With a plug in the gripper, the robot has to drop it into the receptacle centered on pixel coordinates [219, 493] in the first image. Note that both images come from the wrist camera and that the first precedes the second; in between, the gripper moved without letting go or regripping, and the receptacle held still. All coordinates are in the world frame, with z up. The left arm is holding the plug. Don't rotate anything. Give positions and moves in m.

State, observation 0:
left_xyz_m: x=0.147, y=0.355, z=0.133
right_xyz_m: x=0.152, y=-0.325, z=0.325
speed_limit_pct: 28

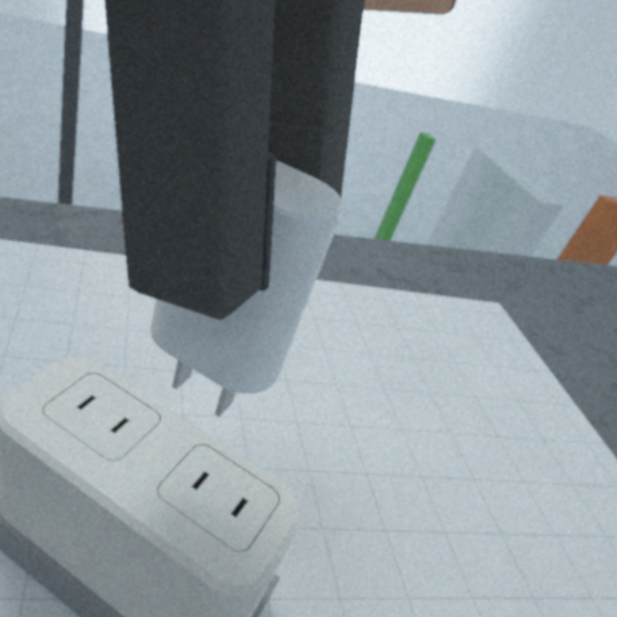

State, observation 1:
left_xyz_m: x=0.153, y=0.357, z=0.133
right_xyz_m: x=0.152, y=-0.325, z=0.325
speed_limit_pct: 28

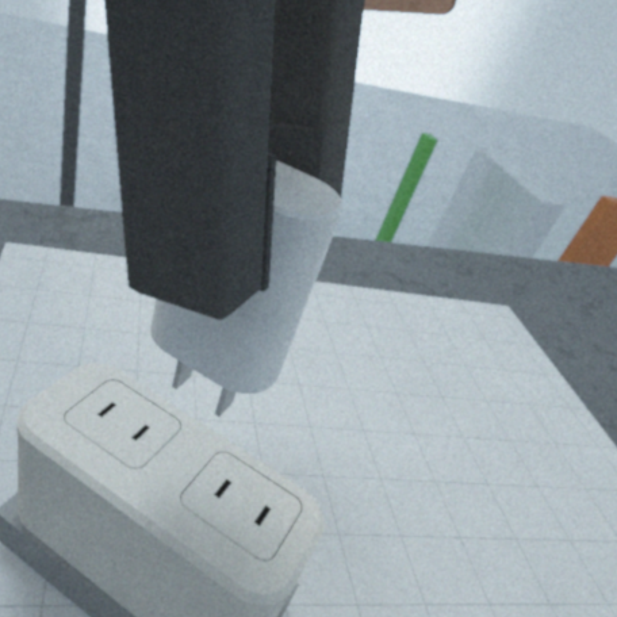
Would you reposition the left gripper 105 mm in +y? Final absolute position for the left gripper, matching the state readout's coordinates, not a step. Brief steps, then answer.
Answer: Now at x=0.153, y=0.357, z=0.133
Move by x=0.000, y=0.105, z=0.000
x: 0.153 + 0.000 = 0.153
y: 0.357 + 0.105 = 0.462
z: 0.133 + 0.000 = 0.133
Answer: x=0.153, y=0.462, z=0.133
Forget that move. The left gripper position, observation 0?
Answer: x=0.147, y=0.355, z=0.133
